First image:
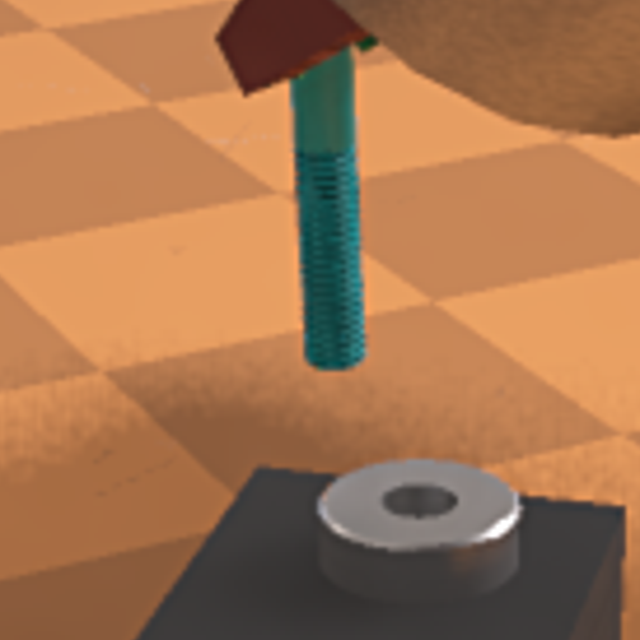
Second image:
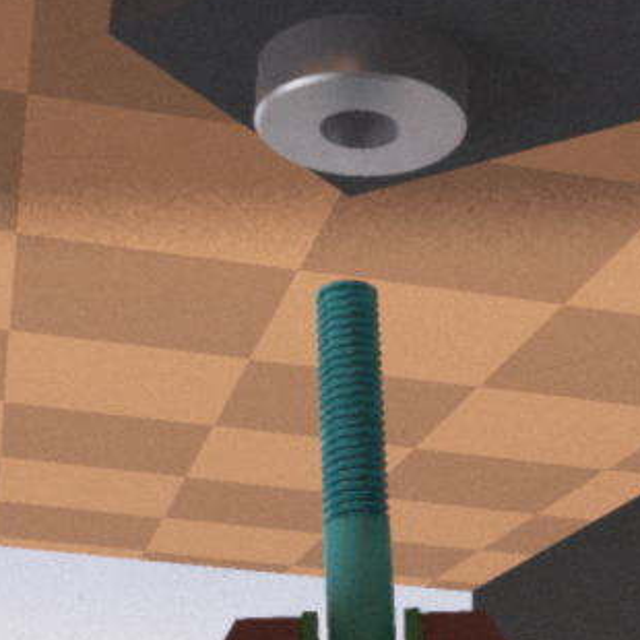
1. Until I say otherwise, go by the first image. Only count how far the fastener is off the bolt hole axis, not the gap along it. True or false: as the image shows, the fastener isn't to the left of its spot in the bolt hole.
False
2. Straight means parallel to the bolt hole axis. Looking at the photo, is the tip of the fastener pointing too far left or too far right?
It's pointing too far right.
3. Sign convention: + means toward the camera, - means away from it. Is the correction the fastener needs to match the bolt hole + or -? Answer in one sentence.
The correction is +.
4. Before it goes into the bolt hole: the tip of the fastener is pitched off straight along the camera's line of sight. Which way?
Away from the lens
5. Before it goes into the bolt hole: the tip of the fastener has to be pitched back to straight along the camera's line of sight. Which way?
Toward the lens
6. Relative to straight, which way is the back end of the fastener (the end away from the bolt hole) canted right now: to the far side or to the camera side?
Camera side
